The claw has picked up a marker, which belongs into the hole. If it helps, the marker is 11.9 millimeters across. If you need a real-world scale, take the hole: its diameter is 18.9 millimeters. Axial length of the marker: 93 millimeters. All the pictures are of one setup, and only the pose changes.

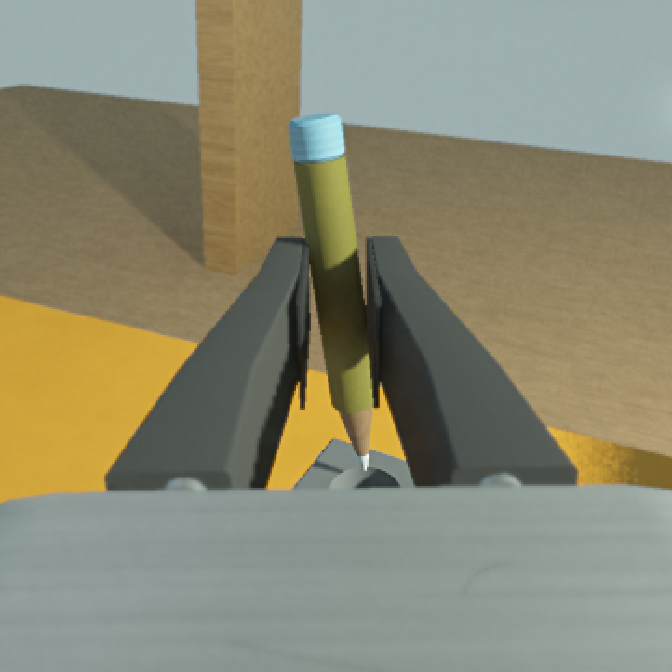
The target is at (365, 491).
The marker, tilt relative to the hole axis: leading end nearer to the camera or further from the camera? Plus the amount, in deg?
2° nearer
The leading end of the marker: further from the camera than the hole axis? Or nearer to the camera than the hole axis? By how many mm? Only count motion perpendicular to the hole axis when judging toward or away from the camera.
4.6 mm further
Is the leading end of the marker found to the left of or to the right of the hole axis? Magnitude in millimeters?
0.2 mm left
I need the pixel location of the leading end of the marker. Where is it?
(364, 469)
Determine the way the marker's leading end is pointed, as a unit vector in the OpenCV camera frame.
[0.13, 0.94, 0.30]

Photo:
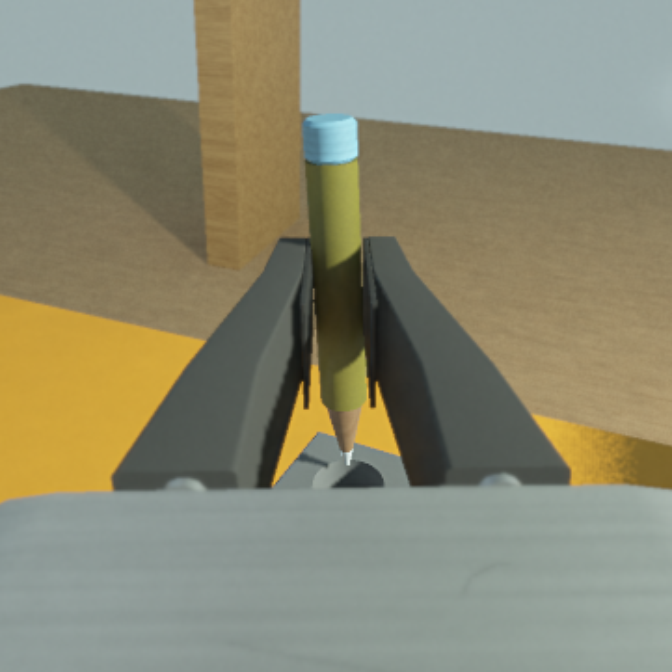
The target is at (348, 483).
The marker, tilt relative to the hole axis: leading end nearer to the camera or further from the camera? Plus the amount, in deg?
0°
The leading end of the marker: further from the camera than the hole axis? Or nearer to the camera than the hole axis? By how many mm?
4.9 mm further
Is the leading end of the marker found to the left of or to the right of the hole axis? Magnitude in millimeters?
0.1 mm left
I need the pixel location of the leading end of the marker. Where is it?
(347, 464)
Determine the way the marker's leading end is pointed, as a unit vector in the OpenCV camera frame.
[0.05, 0.93, 0.35]

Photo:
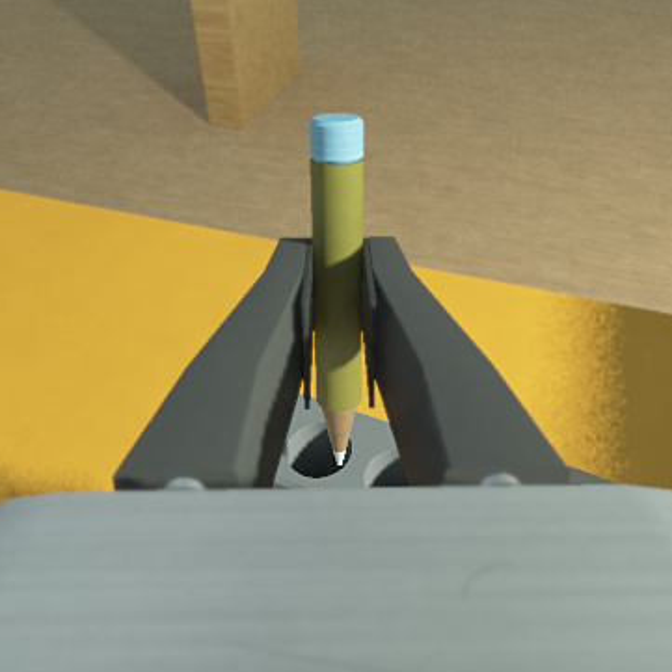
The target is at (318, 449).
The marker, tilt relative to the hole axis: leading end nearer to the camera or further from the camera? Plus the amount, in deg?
13° nearer
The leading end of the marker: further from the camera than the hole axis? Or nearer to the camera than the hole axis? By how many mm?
9.1 mm nearer
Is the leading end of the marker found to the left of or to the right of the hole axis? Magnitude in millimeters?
5.1 mm right
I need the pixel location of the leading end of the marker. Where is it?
(339, 464)
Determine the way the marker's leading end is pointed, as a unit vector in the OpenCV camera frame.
[0.01, 0.94, 0.35]

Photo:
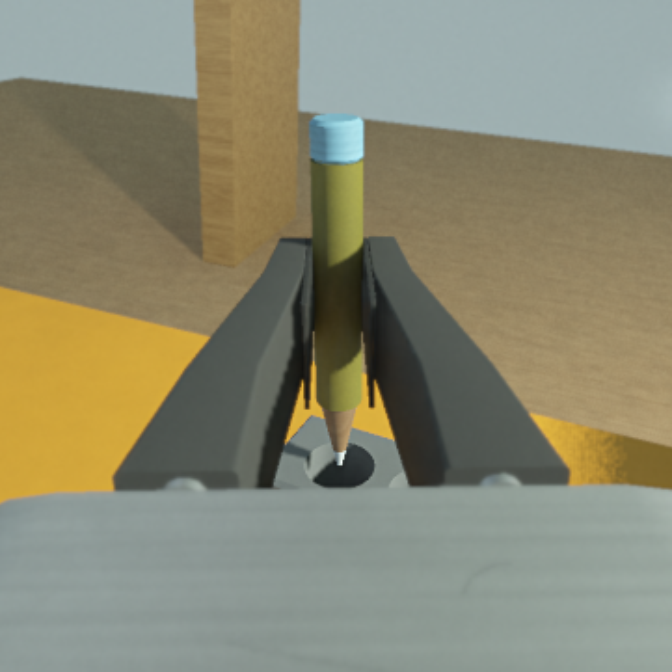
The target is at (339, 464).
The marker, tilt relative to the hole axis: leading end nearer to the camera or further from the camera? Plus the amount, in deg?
0°
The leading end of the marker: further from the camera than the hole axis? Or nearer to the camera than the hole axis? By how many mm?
0.0 mm
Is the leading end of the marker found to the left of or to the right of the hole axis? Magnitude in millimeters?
0.0 mm
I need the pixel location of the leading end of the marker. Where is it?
(339, 464)
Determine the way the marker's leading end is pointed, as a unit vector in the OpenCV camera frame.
[0.01, 0.94, 0.35]

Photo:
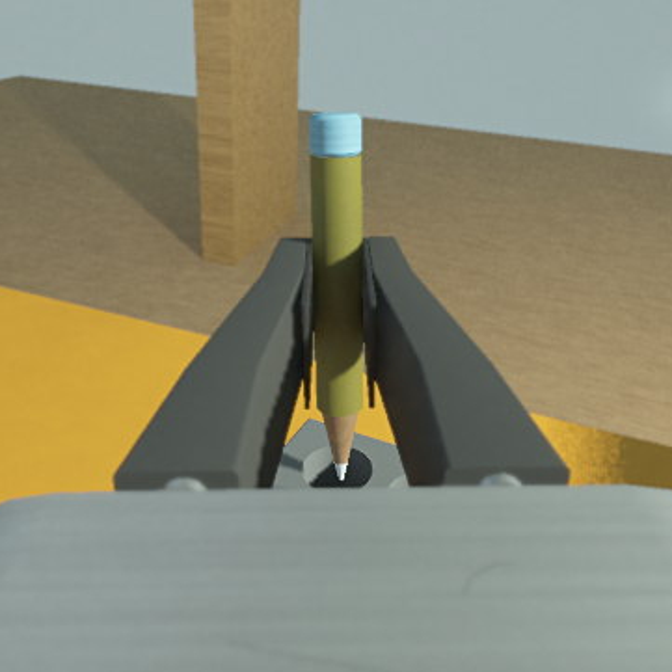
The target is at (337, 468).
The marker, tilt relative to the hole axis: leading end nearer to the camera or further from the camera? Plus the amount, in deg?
7° nearer
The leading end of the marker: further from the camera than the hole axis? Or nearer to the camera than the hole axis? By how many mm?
4.9 mm nearer
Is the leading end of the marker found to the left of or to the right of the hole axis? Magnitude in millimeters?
1.0 mm right
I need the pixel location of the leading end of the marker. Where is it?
(341, 478)
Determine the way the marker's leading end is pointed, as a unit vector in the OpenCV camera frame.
[0.02, 0.97, 0.24]
